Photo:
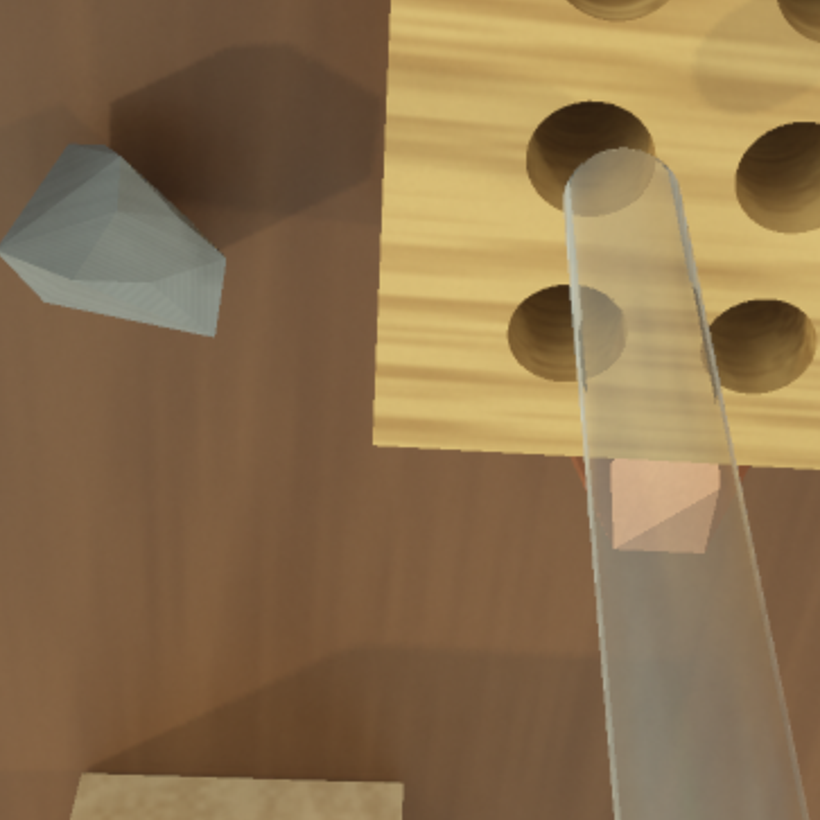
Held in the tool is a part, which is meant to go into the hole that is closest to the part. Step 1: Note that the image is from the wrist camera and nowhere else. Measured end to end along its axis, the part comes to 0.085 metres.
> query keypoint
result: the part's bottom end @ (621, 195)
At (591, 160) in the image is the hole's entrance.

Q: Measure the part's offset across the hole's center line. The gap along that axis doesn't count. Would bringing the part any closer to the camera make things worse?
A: Yes

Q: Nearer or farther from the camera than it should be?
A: nearer
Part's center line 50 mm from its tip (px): (689, 668)
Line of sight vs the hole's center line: 29 degrees
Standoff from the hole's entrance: 8.2 mm
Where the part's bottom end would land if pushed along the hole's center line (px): (614, 145)
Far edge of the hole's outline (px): (598, 216)
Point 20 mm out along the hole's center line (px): (606, 293)
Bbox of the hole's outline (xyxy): [525, 101, 656, 216]
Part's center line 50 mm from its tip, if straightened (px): (688, 668)
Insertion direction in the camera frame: [-0.11, -0.62, 0.77]
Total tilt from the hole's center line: 0 degrees
